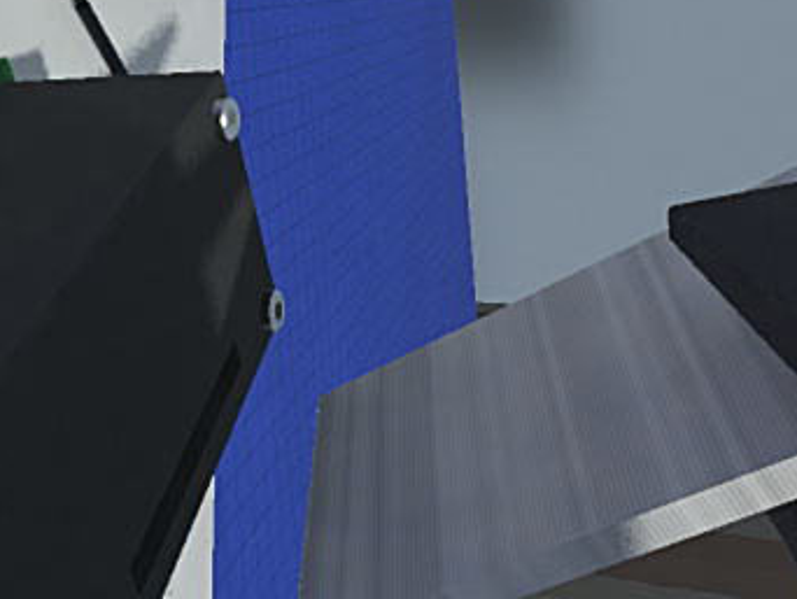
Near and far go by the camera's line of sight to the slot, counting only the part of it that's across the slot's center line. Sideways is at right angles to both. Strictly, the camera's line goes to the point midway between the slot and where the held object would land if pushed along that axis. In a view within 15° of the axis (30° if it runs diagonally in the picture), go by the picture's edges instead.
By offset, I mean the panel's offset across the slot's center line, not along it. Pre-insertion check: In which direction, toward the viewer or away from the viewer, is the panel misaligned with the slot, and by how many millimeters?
Toward the viewer, 2.7 mm

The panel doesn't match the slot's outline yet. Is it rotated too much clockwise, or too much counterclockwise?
It's rotated too much clockwise.

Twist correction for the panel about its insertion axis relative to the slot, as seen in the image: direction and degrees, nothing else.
counterclockwise 2°

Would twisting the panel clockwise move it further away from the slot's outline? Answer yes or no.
Yes

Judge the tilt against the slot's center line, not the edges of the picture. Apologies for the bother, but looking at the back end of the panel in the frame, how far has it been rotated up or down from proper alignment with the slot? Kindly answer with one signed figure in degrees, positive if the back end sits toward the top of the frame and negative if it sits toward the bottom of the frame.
+26°

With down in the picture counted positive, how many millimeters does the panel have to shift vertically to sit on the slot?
-5.1 mm
